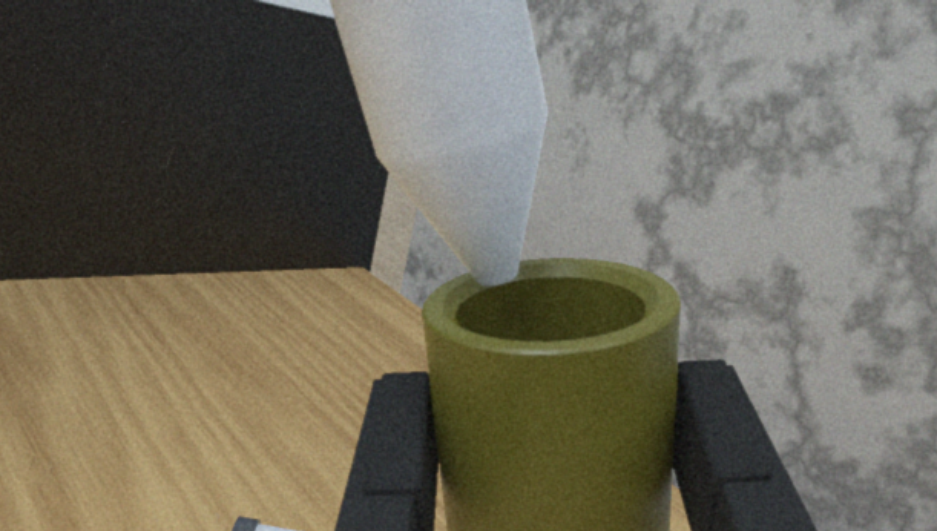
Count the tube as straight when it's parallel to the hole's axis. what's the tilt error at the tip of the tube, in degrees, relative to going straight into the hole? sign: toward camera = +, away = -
-2°
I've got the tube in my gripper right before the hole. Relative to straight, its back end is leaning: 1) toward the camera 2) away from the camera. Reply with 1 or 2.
1
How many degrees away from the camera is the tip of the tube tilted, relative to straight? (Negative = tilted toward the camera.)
2°
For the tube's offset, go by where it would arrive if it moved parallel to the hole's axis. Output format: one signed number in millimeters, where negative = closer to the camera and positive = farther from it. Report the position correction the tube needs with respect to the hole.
-6.2
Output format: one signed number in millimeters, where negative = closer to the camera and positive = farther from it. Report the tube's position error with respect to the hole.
6.2
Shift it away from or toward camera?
Toward
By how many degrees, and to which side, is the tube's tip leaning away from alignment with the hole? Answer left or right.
10 degrees, right
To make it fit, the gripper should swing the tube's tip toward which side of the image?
Left
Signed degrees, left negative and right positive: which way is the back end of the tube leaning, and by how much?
-10°
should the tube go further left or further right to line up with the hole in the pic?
further right
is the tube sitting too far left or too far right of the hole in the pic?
too far left
